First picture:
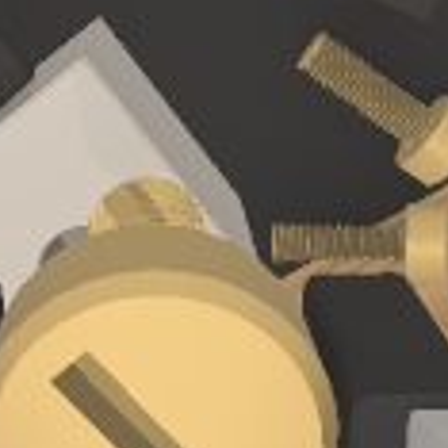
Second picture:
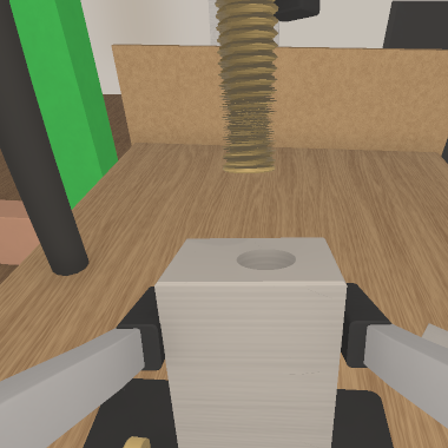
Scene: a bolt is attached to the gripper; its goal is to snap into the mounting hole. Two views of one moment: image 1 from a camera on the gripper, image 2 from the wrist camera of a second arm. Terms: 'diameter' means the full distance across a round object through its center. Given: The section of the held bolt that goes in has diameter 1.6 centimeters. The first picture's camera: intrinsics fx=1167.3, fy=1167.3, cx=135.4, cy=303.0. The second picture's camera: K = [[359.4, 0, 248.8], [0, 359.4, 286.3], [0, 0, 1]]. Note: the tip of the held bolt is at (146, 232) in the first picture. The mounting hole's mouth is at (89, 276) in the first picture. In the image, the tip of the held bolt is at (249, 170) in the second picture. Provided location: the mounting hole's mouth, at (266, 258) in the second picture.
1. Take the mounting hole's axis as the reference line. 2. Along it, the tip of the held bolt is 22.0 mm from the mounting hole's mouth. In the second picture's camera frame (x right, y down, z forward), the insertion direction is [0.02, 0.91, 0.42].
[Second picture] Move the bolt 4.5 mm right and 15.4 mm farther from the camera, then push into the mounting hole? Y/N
No. That move goes the wrong way. Move the bolt 4.5 mm right and 15.4 mm closer to the camera. Then slide it straight in.
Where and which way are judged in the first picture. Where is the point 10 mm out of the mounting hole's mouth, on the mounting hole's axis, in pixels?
(86, 296)
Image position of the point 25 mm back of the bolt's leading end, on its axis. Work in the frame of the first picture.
(149, 291)
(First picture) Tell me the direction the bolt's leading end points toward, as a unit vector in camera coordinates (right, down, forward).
[0.00, -0.33, 0.94]
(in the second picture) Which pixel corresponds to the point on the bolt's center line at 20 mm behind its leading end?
(248, 93)
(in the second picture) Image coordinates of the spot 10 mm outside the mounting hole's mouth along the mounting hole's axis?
(266, 223)
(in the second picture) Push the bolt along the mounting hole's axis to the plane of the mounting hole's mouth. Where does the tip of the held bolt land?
(250, 242)
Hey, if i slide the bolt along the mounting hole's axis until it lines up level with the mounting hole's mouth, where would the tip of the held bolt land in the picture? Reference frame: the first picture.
(147, 193)
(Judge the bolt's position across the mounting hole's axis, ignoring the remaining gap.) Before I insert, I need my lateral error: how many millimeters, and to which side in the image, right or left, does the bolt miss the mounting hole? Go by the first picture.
7.7 mm, right
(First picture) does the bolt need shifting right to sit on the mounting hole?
no
